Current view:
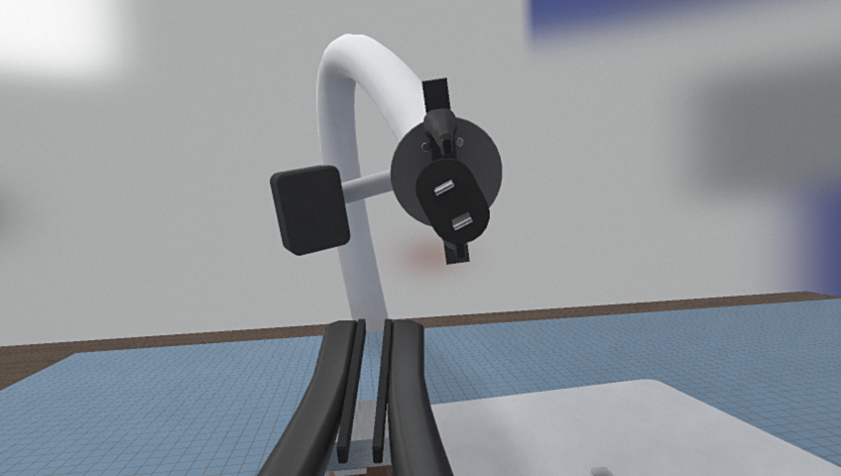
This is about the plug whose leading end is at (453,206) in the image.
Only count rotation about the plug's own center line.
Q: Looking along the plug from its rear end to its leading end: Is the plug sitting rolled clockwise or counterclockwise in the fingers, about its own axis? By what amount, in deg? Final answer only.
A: Clockwise, 20°
